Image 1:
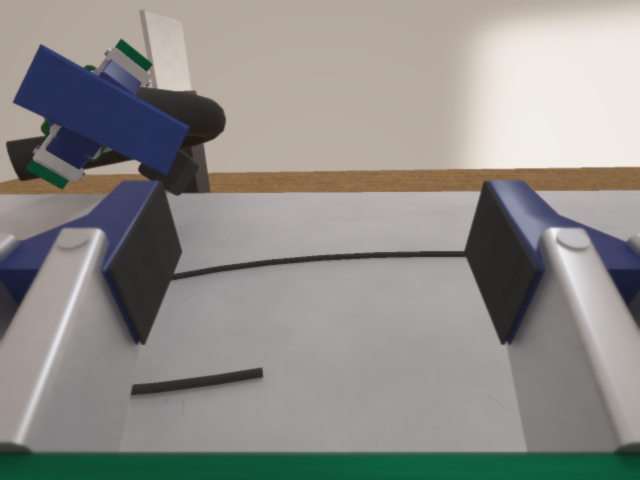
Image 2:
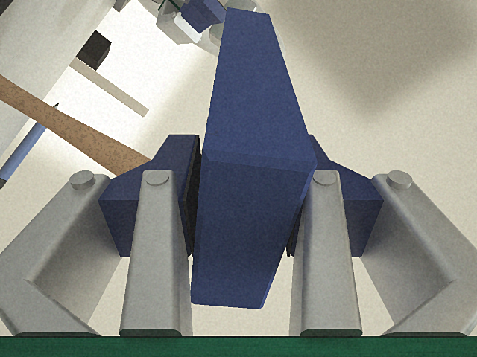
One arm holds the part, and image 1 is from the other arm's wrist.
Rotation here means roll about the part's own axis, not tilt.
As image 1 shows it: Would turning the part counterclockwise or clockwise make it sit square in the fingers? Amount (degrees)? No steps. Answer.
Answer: 9° clockwise

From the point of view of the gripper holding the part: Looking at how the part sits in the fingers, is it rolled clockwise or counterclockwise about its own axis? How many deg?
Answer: 9° clockwise

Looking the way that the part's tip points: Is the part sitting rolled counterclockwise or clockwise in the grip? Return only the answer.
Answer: Clockwise
